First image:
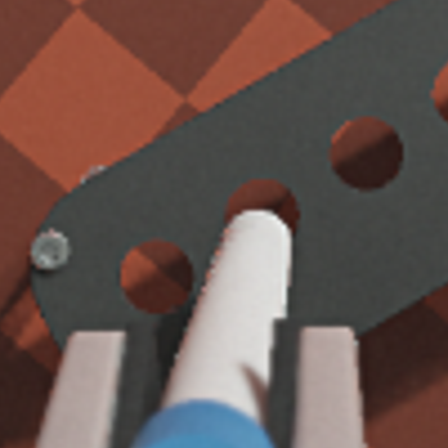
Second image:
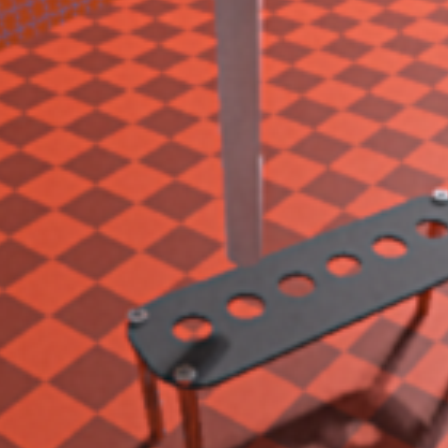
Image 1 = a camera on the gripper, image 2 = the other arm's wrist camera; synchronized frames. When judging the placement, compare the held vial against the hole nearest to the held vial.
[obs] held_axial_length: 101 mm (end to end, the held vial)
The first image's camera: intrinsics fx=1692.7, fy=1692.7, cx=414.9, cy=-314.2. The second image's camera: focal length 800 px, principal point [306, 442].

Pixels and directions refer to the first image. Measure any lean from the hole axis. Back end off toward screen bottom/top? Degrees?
Toward screen top, 3°
